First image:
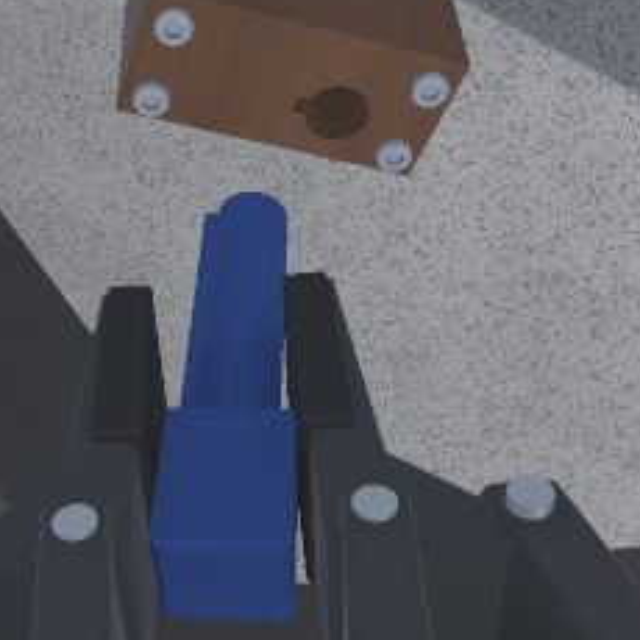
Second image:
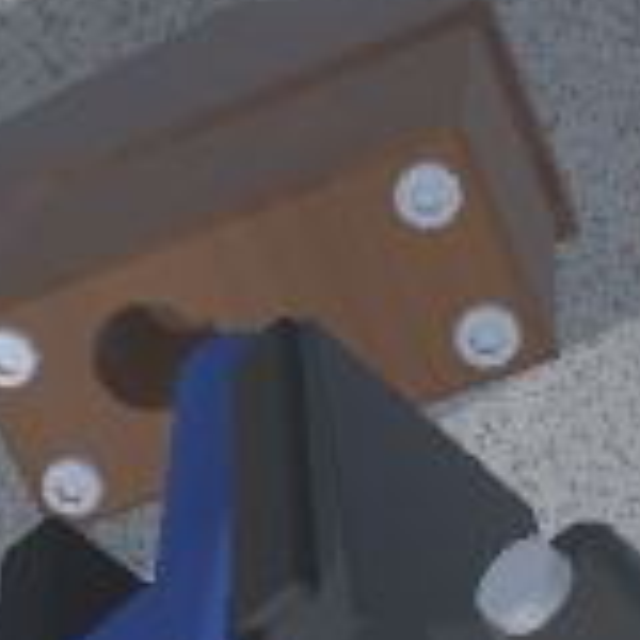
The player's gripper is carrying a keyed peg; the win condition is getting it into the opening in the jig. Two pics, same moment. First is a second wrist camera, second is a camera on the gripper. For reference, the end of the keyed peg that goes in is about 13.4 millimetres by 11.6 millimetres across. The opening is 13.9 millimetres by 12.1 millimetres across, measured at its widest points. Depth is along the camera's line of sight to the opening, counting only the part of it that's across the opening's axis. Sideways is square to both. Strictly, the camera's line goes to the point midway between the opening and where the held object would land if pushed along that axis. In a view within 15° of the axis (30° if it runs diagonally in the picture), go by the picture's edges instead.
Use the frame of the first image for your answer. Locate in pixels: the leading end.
[252, 217]

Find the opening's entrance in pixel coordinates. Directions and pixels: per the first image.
[336, 113]

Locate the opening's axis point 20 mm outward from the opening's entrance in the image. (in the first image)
[345, 187]

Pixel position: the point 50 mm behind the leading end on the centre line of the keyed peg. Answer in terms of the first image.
[233, 458]

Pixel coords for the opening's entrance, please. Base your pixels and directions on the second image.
[149, 357]

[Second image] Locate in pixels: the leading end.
[243, 388]

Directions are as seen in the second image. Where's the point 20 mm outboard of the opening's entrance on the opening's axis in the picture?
[113, 430]

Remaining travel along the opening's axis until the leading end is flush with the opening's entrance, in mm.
29.5 mm

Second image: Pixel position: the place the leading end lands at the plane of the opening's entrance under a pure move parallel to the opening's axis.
[280, 283]

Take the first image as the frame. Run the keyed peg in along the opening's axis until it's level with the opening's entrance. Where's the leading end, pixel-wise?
[249, 104]

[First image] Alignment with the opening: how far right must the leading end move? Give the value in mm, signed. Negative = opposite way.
15.6

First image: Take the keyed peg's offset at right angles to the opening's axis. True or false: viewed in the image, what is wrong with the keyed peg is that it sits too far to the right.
False

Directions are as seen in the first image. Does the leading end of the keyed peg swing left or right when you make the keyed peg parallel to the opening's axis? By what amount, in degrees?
Left, 4°

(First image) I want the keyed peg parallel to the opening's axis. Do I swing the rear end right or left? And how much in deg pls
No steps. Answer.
Right, 4°

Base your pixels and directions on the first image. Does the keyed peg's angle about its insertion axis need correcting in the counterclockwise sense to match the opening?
No.

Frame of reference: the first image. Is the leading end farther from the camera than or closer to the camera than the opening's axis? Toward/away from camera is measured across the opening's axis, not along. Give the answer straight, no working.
Closer

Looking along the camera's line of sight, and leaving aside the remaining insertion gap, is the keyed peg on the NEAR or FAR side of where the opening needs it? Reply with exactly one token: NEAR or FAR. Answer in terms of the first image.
NEAR

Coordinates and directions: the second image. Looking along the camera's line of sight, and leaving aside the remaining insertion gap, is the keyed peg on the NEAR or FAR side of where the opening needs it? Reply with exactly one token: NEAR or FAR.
NEAR

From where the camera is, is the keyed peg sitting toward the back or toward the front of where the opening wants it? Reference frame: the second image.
front
